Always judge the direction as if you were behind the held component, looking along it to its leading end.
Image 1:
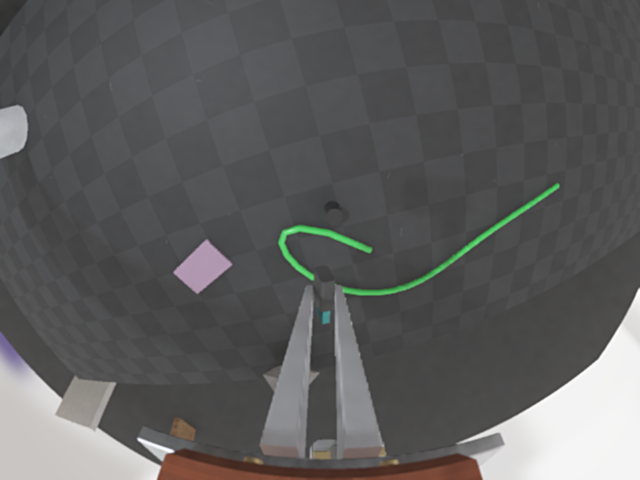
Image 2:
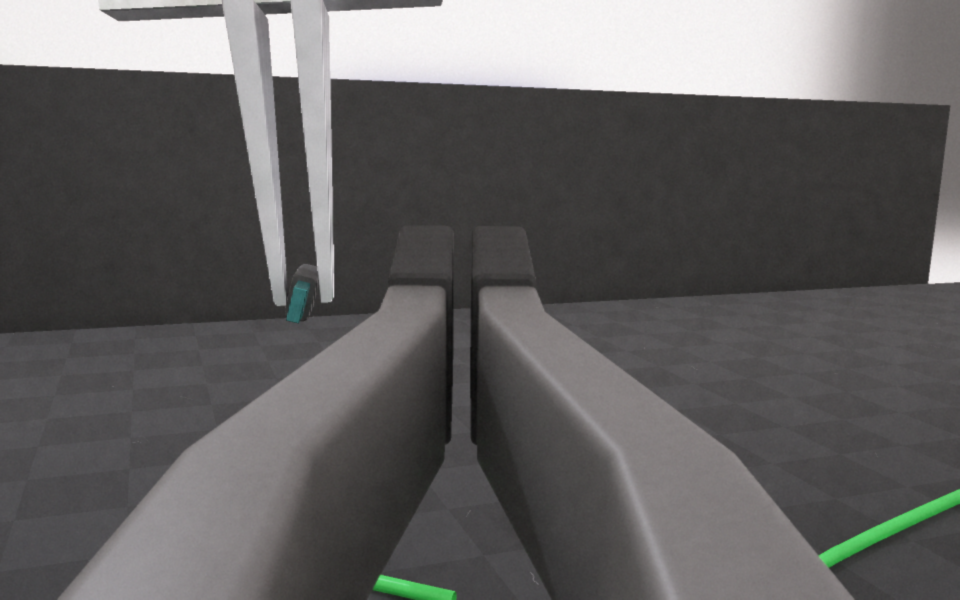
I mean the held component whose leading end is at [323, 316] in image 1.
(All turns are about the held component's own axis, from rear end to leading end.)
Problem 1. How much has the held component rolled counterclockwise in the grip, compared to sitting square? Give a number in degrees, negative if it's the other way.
19
